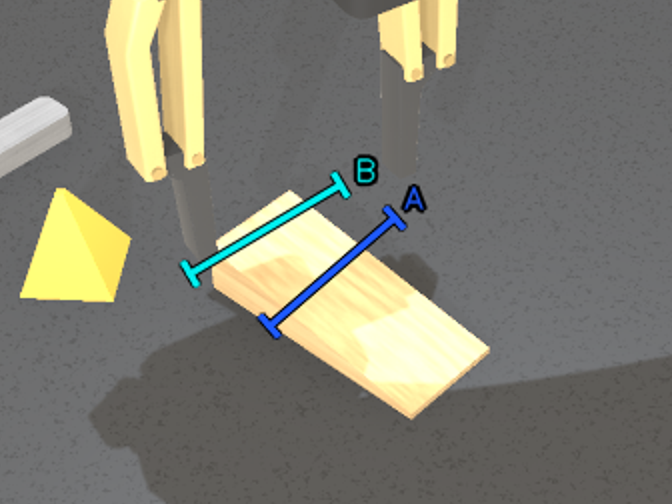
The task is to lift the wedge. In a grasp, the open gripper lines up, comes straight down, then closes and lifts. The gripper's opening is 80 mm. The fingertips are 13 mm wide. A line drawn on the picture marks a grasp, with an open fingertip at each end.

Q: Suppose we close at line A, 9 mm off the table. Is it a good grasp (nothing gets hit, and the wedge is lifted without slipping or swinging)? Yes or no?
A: Yes
